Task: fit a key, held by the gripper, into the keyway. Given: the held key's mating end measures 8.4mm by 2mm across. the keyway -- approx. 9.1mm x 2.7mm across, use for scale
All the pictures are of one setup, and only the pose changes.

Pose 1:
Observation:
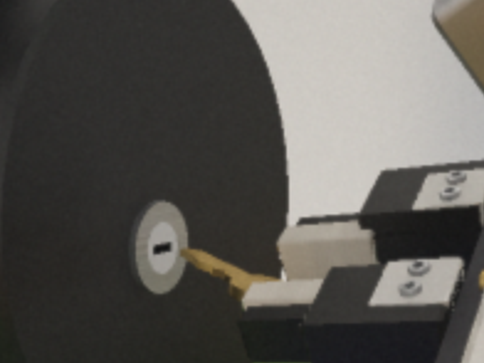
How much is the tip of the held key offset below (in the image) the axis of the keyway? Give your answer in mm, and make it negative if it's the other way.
0.5
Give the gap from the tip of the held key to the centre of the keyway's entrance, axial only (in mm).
9.0 mm

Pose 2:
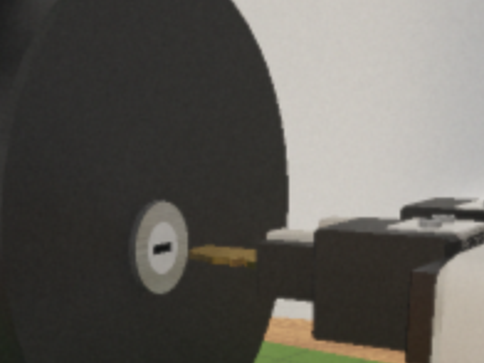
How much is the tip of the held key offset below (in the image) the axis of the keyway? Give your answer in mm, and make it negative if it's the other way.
0.8
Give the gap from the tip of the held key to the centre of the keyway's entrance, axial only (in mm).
10.5 mm

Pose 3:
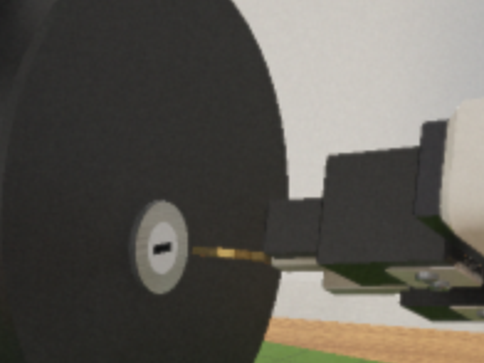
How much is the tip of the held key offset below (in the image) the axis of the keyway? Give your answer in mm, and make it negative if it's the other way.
-0.2
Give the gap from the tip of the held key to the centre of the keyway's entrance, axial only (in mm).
9.7 mm

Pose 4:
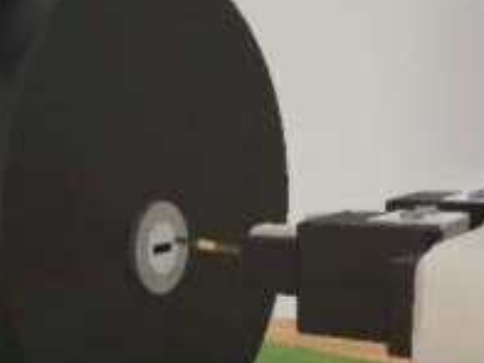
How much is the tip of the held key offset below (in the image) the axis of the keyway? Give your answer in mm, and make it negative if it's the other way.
-2.6
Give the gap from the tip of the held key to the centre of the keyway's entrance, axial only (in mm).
7.4 mm

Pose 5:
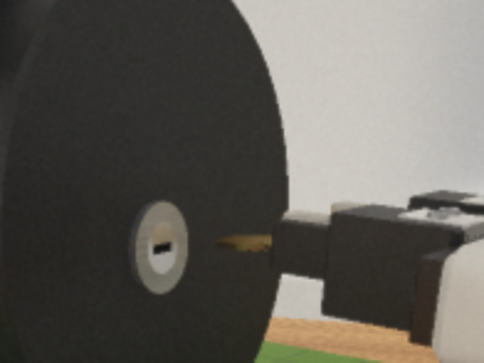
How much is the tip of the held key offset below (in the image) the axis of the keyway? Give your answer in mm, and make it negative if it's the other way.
-2.7
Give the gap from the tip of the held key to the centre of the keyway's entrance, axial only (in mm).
4.9 mm

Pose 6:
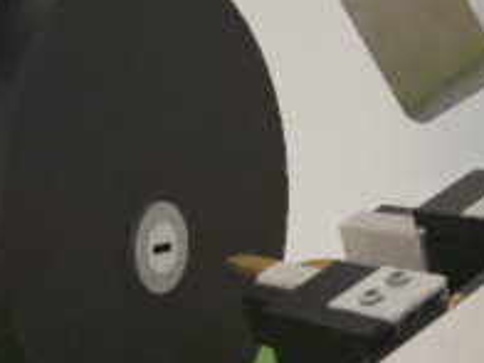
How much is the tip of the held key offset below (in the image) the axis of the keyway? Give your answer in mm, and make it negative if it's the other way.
2.1
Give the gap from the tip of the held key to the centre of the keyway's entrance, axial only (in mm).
23.6 mm
